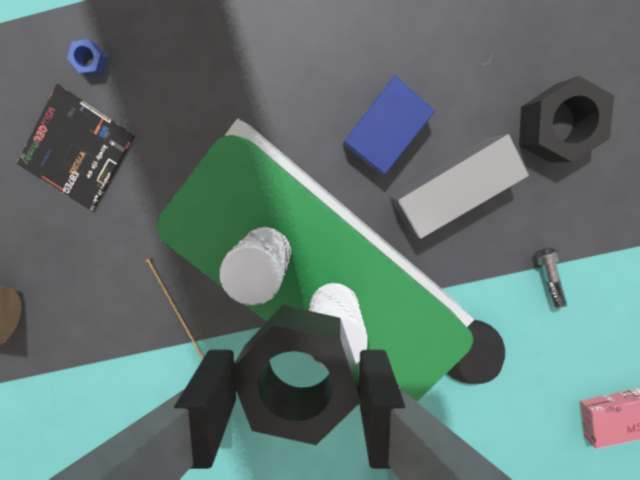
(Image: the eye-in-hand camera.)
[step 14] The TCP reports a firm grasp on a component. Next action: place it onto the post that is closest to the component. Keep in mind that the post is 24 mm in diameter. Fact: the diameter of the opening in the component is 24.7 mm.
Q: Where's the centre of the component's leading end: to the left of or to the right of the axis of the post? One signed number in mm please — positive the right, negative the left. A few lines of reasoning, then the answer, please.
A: Leading end at [301, 357], post at [337, 344]
Gap along the axis ≈ 2.5 mm
Pushed straight on, it lands at [301, 354]
Its miss has a component of 36.0 px to the left
Scale that way ≈ 2.58 px/mm
Offset = 36.0 / 2.58 = 14.0 mm
So: -14.0
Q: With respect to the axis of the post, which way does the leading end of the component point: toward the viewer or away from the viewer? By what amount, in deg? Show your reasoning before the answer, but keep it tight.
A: If it were straight, the component would be seen about 30° from end-on
It's seen about 27° from end-on
Its back end leans 30 - 27 = 3° toward the viewer, so its leading end points away from the viewer
So: away, 3°
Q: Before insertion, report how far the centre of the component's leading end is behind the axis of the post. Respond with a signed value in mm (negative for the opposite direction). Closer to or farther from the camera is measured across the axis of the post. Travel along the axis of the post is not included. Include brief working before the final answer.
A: Leading end at [301, 357], post at [337, 344]
Gap along the axis ≈ 2.5 mm
Pushed straight on, it lands at [301, 354]
Its miss has a component of 10.0 px away from the viewer
Scale that way ≈ 2.36 px/mm
Offset = 10.0 / 2.36 = 4.2 mm
So: 4.2
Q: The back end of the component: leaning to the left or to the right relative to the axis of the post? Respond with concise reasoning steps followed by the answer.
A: Leading end at [301, 357]
20 mm back along its center line: [295, 386]
If it were straight, that would be at [298, 389]
The difference has a component of 3.0 px to the left
At about 3.05 px/mm, that's 3.0 / 3.05 = 1.0 mm
Its back end leans asin(1.0 / 20) = 3° that way, so its leading end points to the right
So: left
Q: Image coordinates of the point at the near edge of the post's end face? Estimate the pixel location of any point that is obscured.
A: [338, 318]
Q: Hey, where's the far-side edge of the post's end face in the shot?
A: [337, 369]
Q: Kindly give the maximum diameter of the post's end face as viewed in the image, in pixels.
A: 56 px
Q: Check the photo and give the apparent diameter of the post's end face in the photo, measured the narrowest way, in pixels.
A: 51 px
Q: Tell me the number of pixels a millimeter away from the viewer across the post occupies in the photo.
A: 2.4
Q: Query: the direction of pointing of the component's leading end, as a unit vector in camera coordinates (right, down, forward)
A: [0.05, -0.16, 0.99]
